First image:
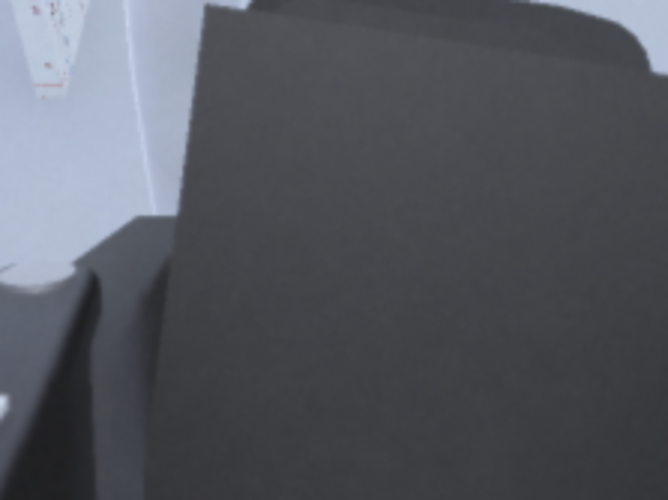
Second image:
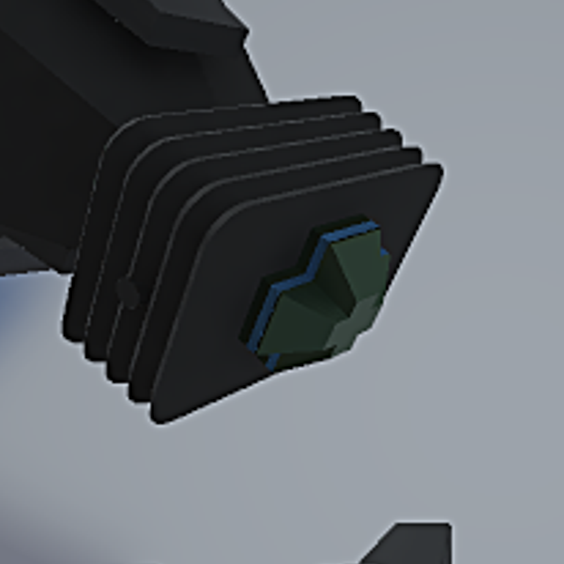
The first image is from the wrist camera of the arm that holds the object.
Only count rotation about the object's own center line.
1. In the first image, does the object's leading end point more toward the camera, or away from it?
Away
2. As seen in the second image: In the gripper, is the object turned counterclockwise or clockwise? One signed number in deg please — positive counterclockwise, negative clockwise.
9
